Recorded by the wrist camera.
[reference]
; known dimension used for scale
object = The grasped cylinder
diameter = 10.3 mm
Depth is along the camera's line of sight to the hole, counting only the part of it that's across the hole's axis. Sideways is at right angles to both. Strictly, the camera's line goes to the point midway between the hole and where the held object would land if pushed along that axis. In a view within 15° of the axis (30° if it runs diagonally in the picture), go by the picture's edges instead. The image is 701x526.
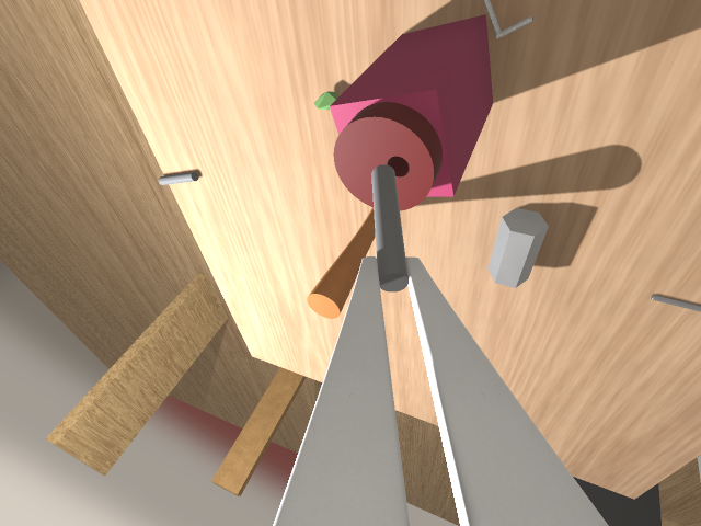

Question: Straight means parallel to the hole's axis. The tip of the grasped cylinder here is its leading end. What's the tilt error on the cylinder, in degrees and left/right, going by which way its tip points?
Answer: 22° left
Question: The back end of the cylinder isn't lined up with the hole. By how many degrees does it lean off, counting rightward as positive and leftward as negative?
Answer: +22°
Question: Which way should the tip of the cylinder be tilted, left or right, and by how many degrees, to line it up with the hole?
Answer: Right, 22 degrees
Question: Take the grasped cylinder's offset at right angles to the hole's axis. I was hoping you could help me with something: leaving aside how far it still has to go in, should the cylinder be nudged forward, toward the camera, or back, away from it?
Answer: back
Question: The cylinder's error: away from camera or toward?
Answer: Toward the camera.
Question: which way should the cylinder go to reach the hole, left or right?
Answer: right
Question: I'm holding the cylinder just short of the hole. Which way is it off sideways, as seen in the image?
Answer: Left.
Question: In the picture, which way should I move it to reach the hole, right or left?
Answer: right
